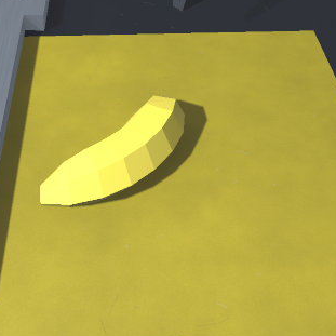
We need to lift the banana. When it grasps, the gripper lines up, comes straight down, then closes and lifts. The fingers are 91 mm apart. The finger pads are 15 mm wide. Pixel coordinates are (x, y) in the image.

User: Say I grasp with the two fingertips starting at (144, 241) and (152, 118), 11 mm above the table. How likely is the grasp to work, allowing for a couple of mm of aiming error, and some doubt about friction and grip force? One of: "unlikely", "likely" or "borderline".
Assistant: unlikely
